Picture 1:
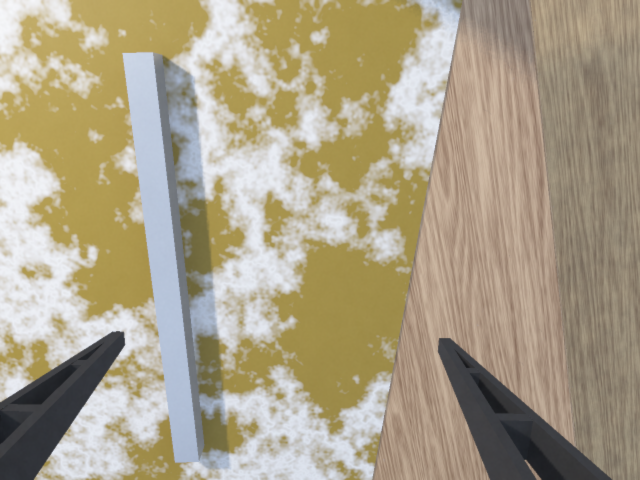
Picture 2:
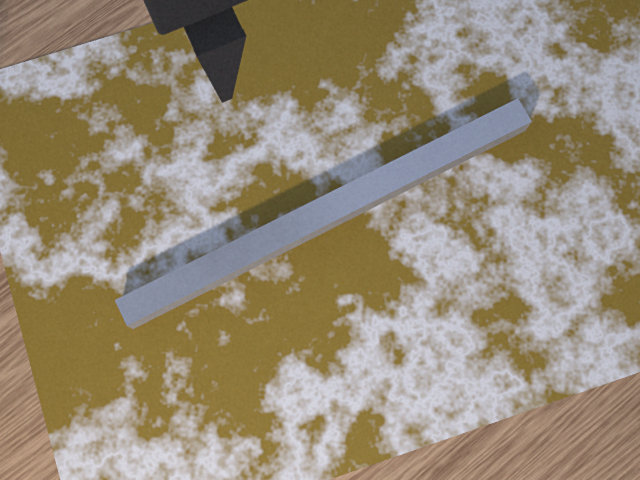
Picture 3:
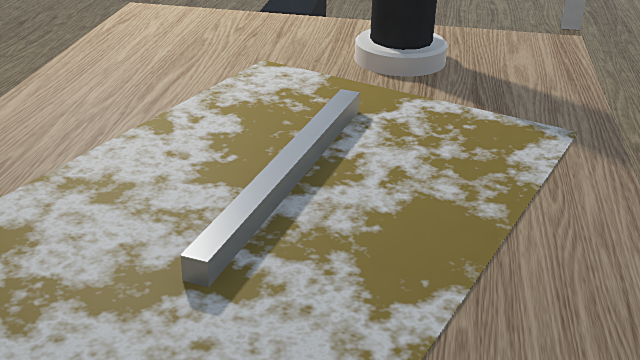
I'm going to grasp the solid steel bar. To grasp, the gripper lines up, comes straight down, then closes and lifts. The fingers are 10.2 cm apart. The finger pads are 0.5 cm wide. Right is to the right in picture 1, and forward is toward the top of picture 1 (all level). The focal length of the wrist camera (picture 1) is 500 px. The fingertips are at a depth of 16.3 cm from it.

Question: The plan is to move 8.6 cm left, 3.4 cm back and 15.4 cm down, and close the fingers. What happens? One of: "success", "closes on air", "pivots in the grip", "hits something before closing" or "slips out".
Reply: success
